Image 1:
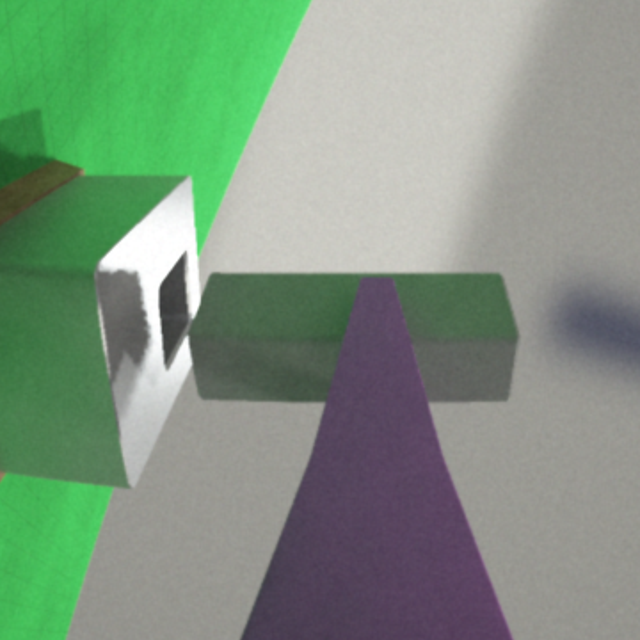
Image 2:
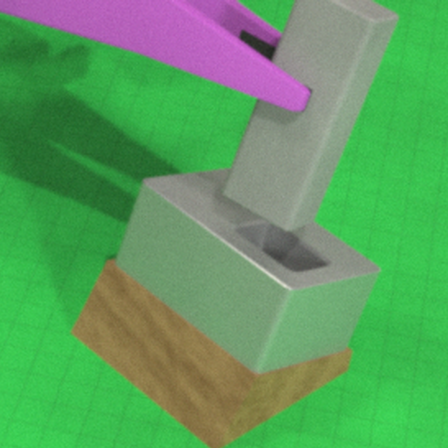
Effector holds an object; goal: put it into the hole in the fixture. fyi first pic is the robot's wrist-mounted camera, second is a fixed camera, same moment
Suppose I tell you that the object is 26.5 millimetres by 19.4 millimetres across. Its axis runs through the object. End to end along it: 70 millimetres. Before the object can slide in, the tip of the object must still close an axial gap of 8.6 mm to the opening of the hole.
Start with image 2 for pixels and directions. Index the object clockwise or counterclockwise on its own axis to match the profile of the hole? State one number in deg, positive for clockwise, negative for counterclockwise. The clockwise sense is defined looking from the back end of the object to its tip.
11

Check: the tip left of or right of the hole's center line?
left

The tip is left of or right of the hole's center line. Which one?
left

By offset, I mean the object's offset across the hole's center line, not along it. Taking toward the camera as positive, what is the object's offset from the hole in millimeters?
-2.1 mm

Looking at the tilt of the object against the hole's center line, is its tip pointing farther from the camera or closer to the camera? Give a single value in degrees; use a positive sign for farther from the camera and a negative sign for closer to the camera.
-2

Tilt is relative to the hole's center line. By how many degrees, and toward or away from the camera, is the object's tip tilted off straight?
2 degrees, toward the camera.
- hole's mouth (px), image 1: (176, 307)
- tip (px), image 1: (204, 334)
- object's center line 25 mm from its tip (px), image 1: (310, 336)
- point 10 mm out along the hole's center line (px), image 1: (216, 308)
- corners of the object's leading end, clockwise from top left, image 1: (209, 273), (218, 332), (199, 398), (186, 336)
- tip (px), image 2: (266, 208)
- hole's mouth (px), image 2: (281, 244)
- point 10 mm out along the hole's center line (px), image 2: (292, 217)
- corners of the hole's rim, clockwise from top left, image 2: (231, 226), (270, 219), (332, 263), (292, 271)
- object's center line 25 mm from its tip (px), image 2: (295, 137)
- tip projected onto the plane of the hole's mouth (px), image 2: (257, 232)
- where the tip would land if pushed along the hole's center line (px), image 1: (168, 332)
